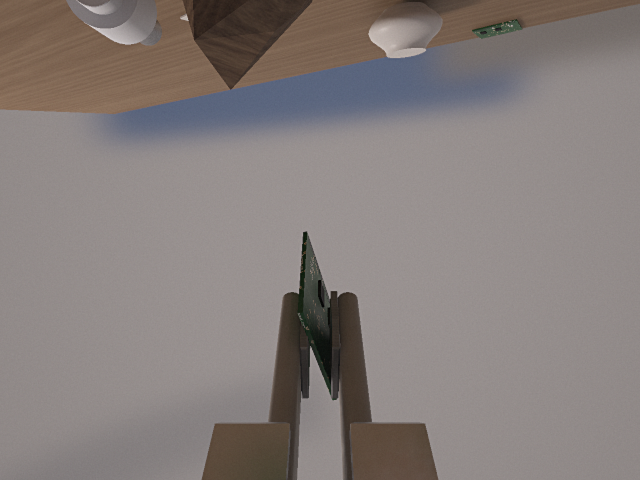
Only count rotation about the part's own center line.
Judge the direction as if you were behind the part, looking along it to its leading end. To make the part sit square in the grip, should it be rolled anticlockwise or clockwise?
Clockwise
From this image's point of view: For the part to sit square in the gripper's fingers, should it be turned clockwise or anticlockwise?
Clockwise
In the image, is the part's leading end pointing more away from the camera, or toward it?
Away
